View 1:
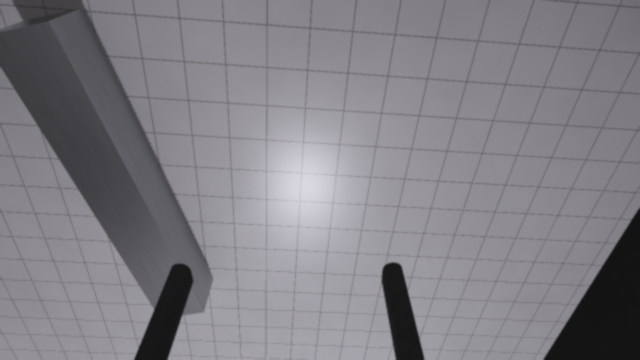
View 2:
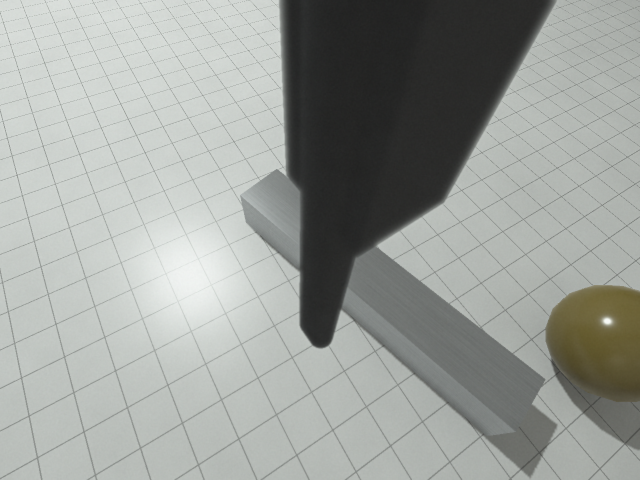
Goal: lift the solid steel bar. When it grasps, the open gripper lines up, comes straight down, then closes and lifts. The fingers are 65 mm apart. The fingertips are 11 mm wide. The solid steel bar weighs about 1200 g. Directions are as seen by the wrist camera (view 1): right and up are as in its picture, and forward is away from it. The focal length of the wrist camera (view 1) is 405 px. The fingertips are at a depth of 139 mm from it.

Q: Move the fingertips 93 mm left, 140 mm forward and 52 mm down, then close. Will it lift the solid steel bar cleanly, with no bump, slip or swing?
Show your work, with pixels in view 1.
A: Open fingertips: [121, 303] and [216, 303]
Their height above the table: 9 mm
Way in: clear.
Between the pads: nothing. They close 2 mm to the side of it.
Answer: No.

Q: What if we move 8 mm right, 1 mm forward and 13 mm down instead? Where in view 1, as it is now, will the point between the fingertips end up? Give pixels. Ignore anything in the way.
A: [310, 310]

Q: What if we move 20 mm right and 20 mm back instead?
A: [350, 290]

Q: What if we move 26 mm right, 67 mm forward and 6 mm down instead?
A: [349, 254]

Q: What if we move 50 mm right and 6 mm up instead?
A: [433, 257]
